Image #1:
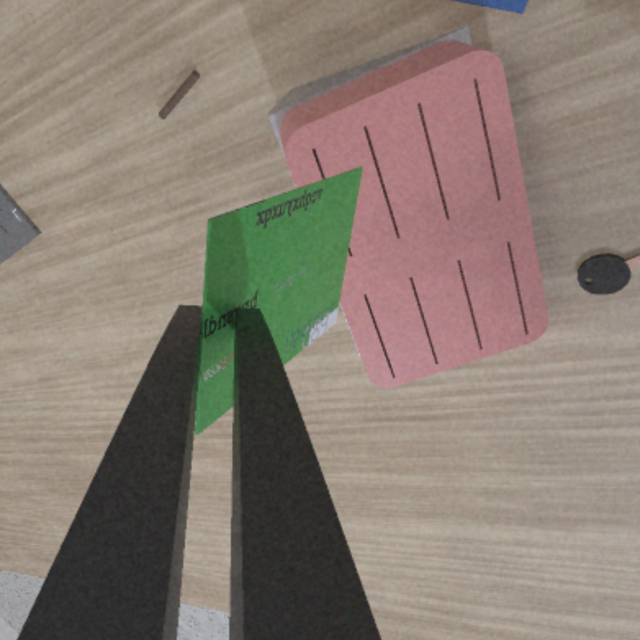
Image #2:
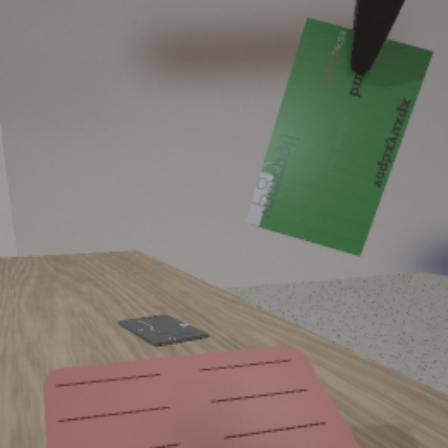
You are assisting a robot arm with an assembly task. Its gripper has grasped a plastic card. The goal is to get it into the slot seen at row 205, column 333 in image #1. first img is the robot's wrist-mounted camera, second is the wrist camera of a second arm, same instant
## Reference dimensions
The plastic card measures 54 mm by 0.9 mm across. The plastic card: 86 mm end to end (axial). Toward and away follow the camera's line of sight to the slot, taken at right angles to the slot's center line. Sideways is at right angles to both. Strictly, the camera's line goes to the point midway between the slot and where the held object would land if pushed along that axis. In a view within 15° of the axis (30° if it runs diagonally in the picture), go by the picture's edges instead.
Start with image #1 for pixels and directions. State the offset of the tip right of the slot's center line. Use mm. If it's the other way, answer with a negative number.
-1
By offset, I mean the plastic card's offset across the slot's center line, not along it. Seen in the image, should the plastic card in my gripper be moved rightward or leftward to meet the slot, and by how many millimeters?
Rightward, 1 mm
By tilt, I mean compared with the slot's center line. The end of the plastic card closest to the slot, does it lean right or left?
It leans right.
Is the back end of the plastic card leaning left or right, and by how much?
Left, 25°
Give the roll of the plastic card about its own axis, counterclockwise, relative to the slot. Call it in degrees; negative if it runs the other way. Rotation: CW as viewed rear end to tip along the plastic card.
-26
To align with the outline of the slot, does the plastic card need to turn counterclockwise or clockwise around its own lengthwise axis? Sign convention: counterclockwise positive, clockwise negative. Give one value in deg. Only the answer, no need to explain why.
26
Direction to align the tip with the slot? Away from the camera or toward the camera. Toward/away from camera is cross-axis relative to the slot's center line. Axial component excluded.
away
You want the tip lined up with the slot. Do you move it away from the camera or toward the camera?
away
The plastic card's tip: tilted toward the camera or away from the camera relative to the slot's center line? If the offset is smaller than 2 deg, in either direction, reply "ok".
away
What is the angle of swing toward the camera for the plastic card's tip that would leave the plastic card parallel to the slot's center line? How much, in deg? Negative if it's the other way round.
21
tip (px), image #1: (347, 249)
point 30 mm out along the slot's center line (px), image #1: (343, 229)
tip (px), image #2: (302, 239)
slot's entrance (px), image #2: (246, 365)
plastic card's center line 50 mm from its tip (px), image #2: (340, 124)
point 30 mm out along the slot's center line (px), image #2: (257, 323)
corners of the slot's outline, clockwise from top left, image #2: (200, 369), (289, 359), (289, 361), (201, 370)
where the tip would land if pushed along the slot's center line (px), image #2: (266, 360)
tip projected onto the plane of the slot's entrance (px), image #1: (320, 181)
